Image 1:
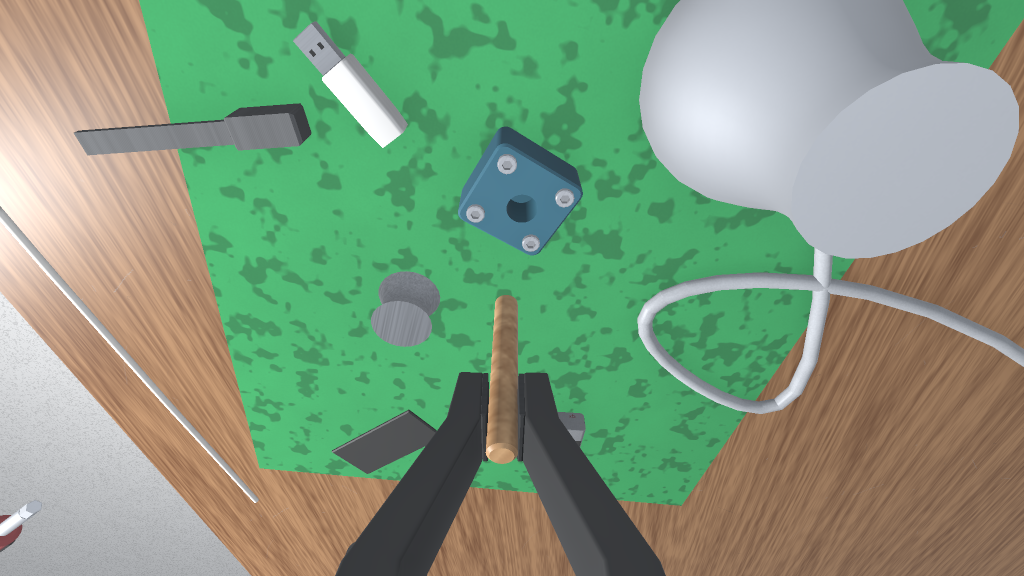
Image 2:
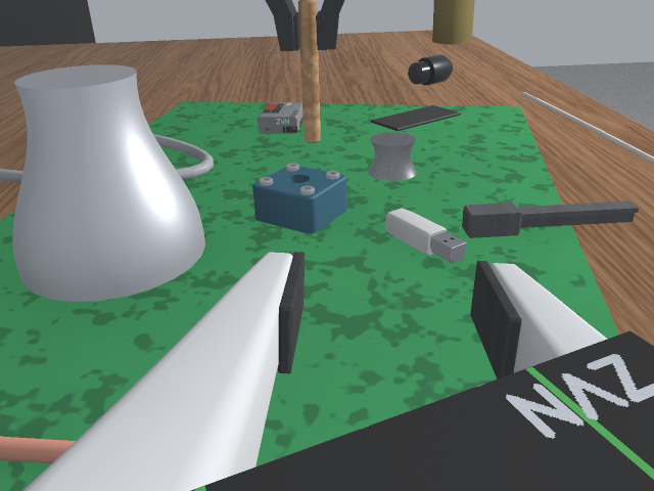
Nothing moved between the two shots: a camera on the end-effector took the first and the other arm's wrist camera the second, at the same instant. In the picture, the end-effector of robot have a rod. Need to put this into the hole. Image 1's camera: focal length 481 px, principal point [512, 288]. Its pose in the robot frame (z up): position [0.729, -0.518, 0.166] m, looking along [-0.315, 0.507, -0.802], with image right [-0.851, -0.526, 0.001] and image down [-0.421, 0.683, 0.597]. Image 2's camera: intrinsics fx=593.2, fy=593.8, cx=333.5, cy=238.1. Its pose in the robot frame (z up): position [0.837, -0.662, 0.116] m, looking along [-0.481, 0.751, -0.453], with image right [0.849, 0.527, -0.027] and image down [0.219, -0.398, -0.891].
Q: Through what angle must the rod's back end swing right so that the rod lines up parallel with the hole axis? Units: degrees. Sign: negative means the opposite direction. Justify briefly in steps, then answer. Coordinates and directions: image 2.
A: Tip at [312, 141]
50 mm back along its center line: [308, 38]
If it were straight, that would be at [307, 38]
The difference has a component of 0.9 px right
At about 2.13 px/mm, that's 0.9 / 2.13 = 0.4 mm
Its back end leans asin(0.4 / 50) = 0° that way
=> 0
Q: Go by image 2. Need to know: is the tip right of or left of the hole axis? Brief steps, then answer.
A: Tip at [312, 141], hole at [298, 178]
Gap along the axis ≈ 6.4 mm
Pushed straight in, it lands at [312, 153]
Its miss has a component of 15.9 px right
Scale that way ≈ 2.06 px/mm
Offset = 15.9 / 2.06 = 7.7 mm
=> Right
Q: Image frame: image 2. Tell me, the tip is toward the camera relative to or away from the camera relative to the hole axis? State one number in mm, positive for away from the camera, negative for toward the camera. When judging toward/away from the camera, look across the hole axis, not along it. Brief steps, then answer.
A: Image 2: tip at [312, 141], hole at [298, 178]
Image 1: tip at [506, 302], hole at [522, 208]
Let g be the gap along the axis, d the offset away from image 2's camera, and s the offset to the right in image 2
s ≈ 7.7 mm
In image 2 it looks 18.6 mm out along the axis: 0.93 g + 0.36 d - 0.01 s = 18.6
In image 1 it looks 34.5 mm out along the axis: 0.46 g + 0.89 d + 0.01 s = 34.5
Solving: g = 6.4 mm, d = 35.4 mm
=> 35.4
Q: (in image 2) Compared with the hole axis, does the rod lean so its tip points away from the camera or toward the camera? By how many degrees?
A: Away, 2°
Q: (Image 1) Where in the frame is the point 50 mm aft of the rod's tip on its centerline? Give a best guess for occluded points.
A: [503, 405]
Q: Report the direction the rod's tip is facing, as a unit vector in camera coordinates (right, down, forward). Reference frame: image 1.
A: [0.01, -0.57, 0.82]
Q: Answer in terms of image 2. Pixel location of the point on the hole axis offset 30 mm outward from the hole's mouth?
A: [294, 114]
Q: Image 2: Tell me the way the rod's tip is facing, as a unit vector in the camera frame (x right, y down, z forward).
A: [0.02, 0.88, 0.48]
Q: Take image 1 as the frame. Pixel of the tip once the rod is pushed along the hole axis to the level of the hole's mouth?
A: [506, 292]
